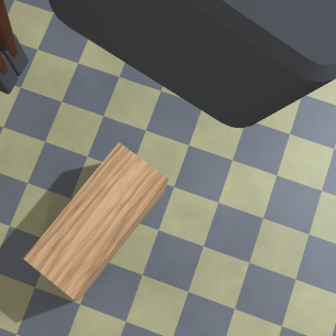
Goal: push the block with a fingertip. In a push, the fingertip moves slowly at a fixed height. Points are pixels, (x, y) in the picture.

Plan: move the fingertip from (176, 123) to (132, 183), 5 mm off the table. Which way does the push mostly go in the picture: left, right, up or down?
down

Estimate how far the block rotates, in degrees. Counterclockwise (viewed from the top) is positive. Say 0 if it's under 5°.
0
